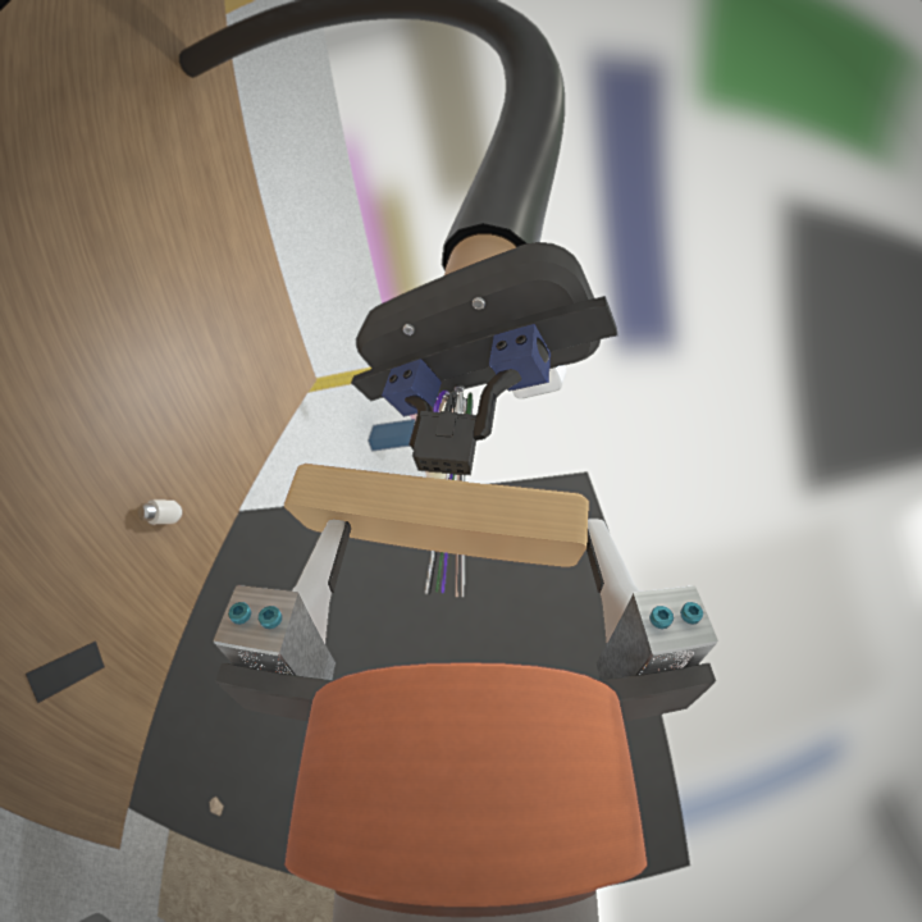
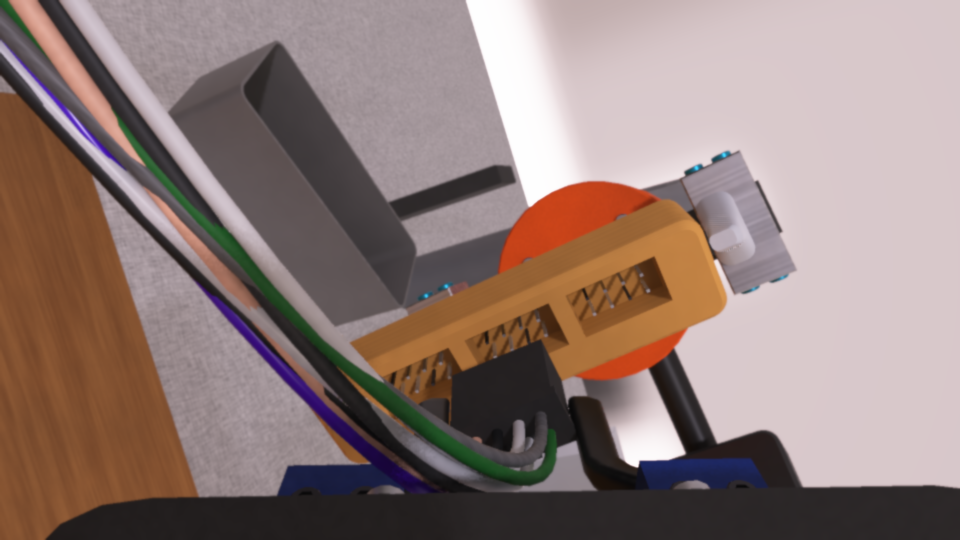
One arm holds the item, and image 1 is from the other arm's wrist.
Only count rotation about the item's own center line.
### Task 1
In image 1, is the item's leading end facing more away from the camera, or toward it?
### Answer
toward
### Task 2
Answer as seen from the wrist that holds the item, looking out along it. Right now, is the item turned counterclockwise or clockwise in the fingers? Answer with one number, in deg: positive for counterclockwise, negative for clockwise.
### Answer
25
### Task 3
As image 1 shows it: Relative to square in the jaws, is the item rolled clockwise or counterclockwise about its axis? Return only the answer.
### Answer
clockwise
